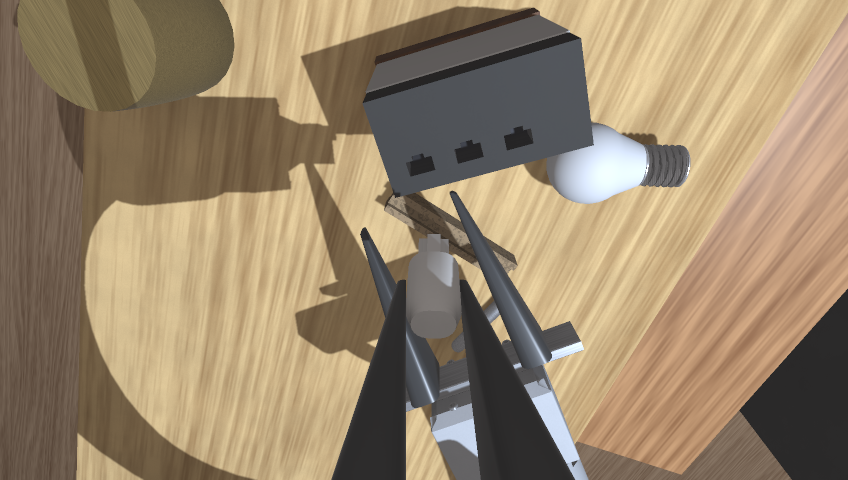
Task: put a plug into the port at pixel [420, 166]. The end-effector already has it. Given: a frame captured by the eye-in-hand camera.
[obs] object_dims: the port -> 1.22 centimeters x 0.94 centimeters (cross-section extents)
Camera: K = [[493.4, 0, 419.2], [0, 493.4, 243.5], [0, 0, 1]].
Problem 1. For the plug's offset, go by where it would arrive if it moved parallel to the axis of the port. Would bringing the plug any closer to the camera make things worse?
No
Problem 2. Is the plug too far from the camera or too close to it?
Too far from the camera, by 16.1 mm.
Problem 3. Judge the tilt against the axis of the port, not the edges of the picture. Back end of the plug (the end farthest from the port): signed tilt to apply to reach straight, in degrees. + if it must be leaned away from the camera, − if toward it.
-2°
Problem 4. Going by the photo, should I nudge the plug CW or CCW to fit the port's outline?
Nudge it 17° CCW.
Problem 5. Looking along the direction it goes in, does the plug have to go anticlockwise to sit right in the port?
Yes
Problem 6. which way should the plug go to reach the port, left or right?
left
